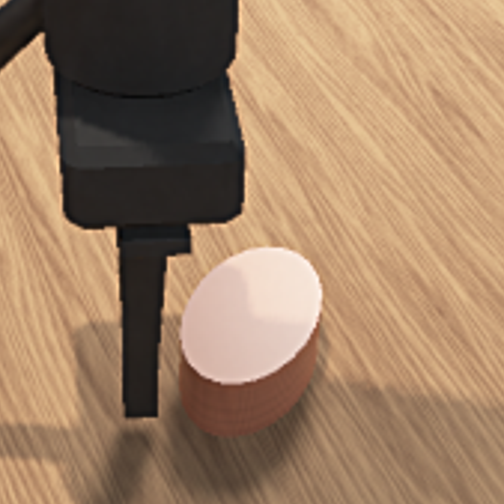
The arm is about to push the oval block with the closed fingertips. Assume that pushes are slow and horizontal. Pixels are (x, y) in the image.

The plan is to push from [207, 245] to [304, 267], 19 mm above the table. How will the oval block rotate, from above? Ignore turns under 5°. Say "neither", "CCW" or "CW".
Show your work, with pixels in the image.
In the image, it goes mostly right.
The center of mass is at [250, 338]. Projected to the push's height, it's at [251, 323].
The push's line passes above the center of mass.
Pushing right, above the center of mass, turns it clockwise.
Answer: CW
